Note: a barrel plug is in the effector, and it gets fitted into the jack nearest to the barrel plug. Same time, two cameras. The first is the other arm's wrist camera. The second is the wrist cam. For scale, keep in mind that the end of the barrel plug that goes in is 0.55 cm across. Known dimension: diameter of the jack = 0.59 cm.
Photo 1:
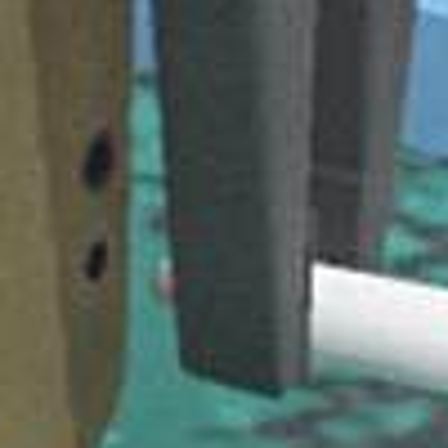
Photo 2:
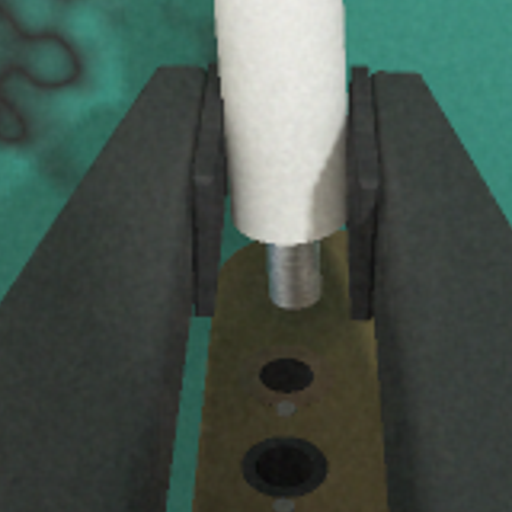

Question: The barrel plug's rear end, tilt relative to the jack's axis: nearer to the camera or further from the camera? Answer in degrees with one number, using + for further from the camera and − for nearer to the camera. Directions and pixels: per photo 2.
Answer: -0.4
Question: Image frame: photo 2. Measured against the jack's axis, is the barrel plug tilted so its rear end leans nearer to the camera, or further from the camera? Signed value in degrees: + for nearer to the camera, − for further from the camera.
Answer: +0.4
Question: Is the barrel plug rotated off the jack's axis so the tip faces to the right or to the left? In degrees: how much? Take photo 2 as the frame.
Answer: right, 4.2 deg
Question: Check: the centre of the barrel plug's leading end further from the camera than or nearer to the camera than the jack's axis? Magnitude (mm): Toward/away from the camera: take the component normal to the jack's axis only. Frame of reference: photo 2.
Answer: further, 0.4 mm
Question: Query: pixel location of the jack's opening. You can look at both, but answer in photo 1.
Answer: (96, 261)
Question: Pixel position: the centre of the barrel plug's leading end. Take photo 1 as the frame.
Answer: (158, 281)
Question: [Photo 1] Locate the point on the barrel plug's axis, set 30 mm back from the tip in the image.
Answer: (376, 327)
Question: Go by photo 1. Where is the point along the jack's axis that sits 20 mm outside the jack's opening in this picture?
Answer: (230, 294)
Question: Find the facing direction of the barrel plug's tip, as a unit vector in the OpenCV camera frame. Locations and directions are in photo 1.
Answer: [-0.87, -0.14, 0.47]
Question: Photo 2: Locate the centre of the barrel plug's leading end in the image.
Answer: (295, 299)
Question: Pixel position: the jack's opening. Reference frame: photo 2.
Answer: (286, 375)
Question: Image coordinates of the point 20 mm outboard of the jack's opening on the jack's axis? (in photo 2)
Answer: (291, 218)
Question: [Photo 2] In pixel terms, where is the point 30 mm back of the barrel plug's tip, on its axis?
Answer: (280, 42)
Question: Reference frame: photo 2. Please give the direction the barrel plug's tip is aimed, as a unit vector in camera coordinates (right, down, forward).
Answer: [0.04, 0.90, 0.43]
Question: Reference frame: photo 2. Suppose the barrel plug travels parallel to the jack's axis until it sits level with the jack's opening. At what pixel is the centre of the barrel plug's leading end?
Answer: (293, 373)
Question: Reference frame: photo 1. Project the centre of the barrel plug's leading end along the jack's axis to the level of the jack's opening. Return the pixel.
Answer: (94, 265)
